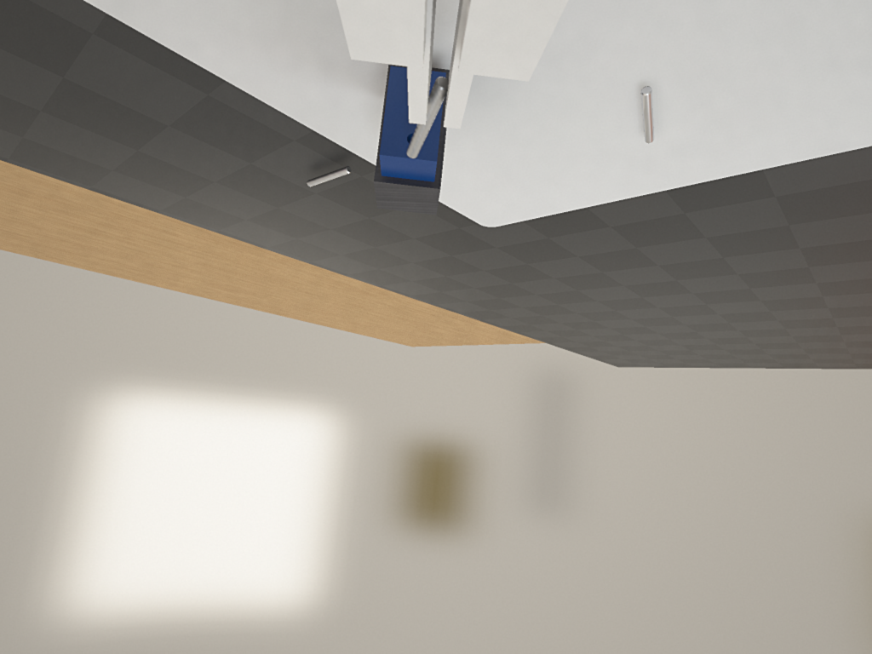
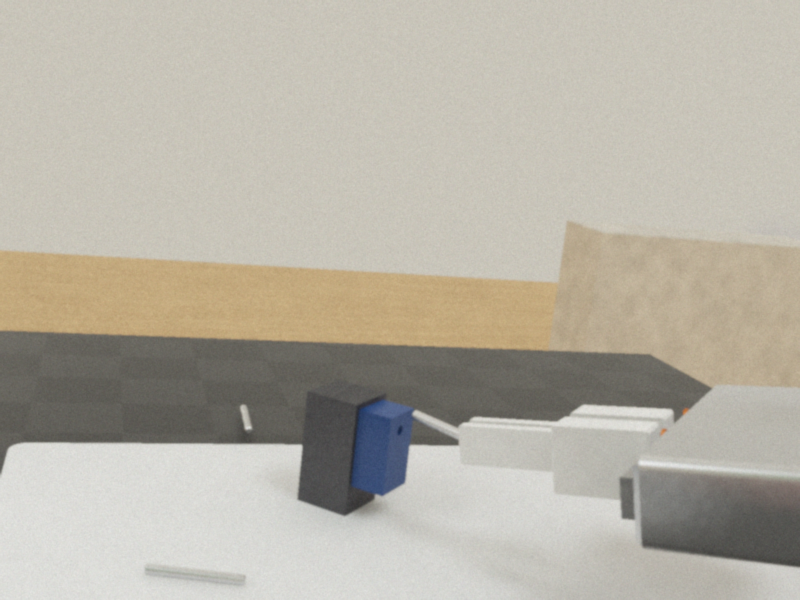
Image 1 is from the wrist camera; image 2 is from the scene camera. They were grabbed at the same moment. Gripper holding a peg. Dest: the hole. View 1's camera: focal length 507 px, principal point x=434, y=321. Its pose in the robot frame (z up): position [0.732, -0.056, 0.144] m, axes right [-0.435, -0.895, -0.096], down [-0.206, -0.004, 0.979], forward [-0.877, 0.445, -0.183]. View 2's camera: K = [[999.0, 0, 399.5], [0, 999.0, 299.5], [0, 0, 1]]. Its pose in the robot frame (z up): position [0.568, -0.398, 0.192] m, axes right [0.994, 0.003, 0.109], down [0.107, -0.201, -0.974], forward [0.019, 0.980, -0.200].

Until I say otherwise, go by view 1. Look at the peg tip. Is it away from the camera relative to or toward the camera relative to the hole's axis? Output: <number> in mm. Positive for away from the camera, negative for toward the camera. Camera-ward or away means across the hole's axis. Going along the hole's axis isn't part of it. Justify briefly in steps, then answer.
View 1: tip at x=412, y=153, hole at x=413, y=139
View 2: tip at x=414, y=414, hole at x=400, y=430
Let g be the gap along the axis, d the offset away from view 1's camera, and s the offset to the right in view 1
s ≈ -0.3 mm
In view 1 it looks -4.8 mm out along the axis: 0.5 g + 0.87 d = -4.8
In view 2 it looks 4.3 mm out along the axis: 0.9 g + 0.19 d - 0.39 s = 4.3
Solving: g = 6.6 mm, d = -9.3 mm
So: -9.3
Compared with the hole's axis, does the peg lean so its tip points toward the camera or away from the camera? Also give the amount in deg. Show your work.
Tip at x=412, y=153
30 mm back along its center line: x=434, y=102
If it were straight, that would be at x=413, y=102
The difference has a component of 2.9 px away from the camera
At about 3.02 px/mm, that's 2.9 / 3.02 = 1.0 mm
Its back end leans asin(1.0 / 30) = 2° that way, so its tip points toward the camera
So: Toward, 2°
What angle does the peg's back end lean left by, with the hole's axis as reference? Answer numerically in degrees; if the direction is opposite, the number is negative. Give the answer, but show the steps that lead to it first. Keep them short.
Tip at x=412, y=153
30 mm back along its center line: x=434, y=102
If it were straight, that would be at x=413, y=102
The difference has a component of 20.9 px right
At about 3.33 px/mm, that's 20.9 / 3.33 = 6.3 mm
Its back end leans asin(6.3 / 30) = 12° that way, so its tip points left
So: -12
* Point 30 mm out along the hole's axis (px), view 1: x=414, y=88
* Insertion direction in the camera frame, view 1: [-0.06, 0.18, 0.98]
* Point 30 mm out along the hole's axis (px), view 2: x=458, y=447
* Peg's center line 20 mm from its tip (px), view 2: x=448, y=429
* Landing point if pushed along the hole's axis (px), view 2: x=401, y=411
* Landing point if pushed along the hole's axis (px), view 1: x=411, y=162
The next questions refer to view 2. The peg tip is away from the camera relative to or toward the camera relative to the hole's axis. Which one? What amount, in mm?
Toward, 3.7 mm
